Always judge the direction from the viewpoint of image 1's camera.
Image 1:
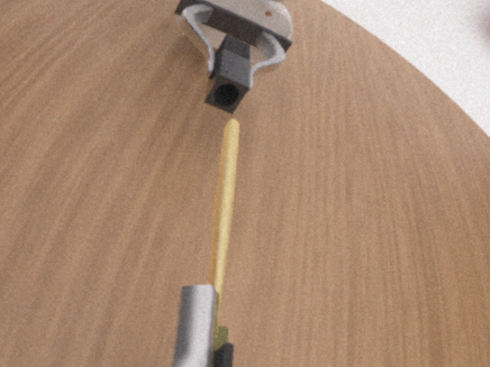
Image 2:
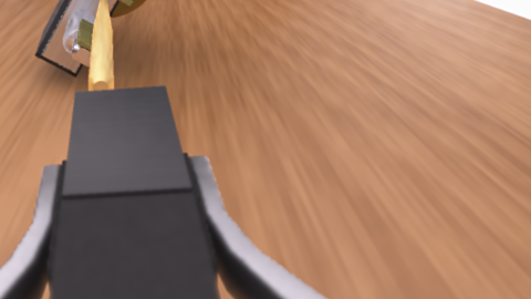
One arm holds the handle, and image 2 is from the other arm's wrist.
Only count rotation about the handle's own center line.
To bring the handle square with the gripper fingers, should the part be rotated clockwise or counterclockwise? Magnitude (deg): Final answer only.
Counterclockwise, 30 degrees
